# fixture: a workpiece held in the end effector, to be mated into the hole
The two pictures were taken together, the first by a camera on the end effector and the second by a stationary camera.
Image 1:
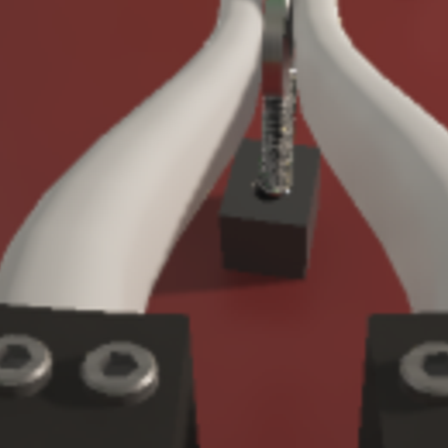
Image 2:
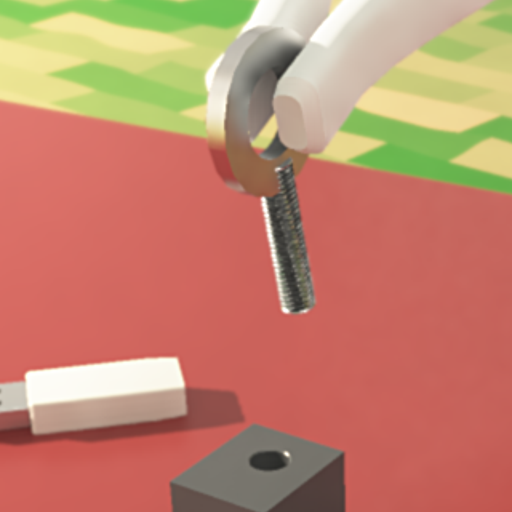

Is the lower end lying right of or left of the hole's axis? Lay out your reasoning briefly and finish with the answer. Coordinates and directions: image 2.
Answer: Lower end at (298, 305), hole at (269, 460)
Gap along the axis ≈ 21.2 mm
Pushed straight in, it lands at (303, 414)
Its miss has a component of 35.3 px right
Scale that way ≈ 5.8 px/mm
Offset = 35.3 / 5.8 = 6.1 mm
Answer: Right

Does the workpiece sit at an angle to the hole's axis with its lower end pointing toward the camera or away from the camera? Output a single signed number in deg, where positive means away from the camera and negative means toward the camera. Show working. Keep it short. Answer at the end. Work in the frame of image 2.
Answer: If it were straight, the workpiece would be seen about 65° from end-on
It's seen about 57° from end-on
Its back end leans 65 - 57 = 8° toward the camera, so its lower end points away from the camera
Answer: 8

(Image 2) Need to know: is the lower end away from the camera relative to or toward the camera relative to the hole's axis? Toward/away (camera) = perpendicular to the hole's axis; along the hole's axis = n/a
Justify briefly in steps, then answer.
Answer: Image 2: lower end at (298, 305), hole at (269, 460)
Image 1: lower end at (275, 185), hole at (268, 189)
Let g be the gap along the axis, d the offset away from image 2's camera, and s the offset to the right in image 2
s ≈ 6.1 mm
In image 2 it looks 26.1 mm out along the axis: 0.86 g + 0.5 d - 0.01 s = 26.1
In image 1 it looks 0.7 mm out along the axis: 0.64 g - 0.69 d - 0.34 s = 0.7
Solving: g = 21.3 mm, d = 15.7 mm
Answer: Away

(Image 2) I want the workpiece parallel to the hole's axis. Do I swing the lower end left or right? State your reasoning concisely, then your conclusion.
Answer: Lower end at (298, 305)
30 mm back along its center line: (271, 147)
If it were straight, that would be at (292, 135)
The difference has a component of 22.0 px left
At about 6.28 px/mm, that's 22.0 / 6.28 = 3.5 mm
Its back end leans asin(3.5 / 30) = 7° that way, so its lower end points right
Answer: Left

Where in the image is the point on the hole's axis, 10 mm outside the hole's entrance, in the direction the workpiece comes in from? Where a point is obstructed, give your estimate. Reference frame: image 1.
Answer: (267, 159)

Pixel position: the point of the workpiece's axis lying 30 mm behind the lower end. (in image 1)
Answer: (281, 52)

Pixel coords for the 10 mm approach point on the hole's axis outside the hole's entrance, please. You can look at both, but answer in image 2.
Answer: (267, 407)

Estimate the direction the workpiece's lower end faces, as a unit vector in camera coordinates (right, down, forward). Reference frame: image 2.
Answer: [0.11, 0.78, 0.61]

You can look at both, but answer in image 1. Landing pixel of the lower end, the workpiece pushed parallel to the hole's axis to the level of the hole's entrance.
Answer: (275, 249)
